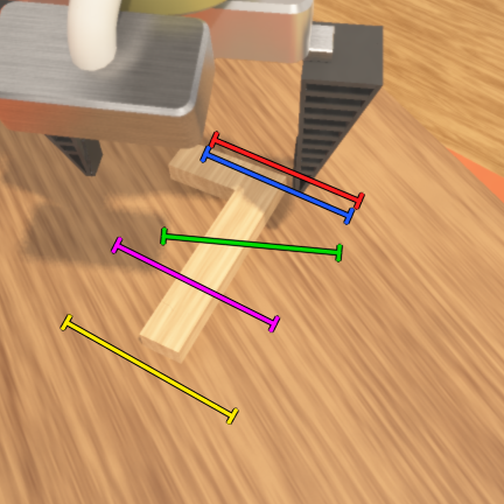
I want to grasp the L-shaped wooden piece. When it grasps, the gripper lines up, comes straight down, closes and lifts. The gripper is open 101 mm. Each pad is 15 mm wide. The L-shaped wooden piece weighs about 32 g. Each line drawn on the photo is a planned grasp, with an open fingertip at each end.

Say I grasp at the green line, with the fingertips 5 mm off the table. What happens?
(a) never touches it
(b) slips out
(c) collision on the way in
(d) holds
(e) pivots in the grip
d
